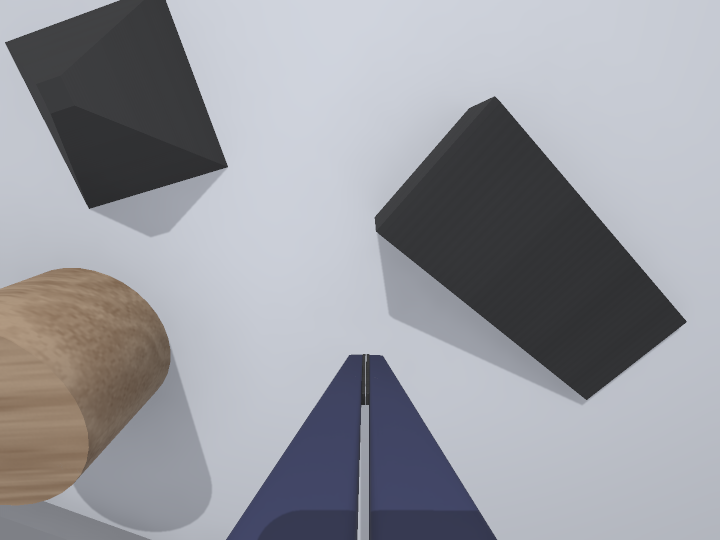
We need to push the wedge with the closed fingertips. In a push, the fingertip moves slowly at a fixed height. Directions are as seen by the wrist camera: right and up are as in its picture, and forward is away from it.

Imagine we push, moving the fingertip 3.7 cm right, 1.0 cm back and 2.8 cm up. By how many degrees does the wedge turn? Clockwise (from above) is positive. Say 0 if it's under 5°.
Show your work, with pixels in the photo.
The push goes from (365, 359) to (485, 278).
In the photo, it goes mostly right.
The center of mass is at (514, 250). Projected to the push's height, it's at (521, 254).
The push's line passes through the center of mass.
Pushing right, through the center of mass, slides it with almost no turn.
Answer: 0

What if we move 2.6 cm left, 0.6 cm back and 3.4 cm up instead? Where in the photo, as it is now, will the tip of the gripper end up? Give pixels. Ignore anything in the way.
(287, 257)

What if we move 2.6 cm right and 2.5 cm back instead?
(464, 380)
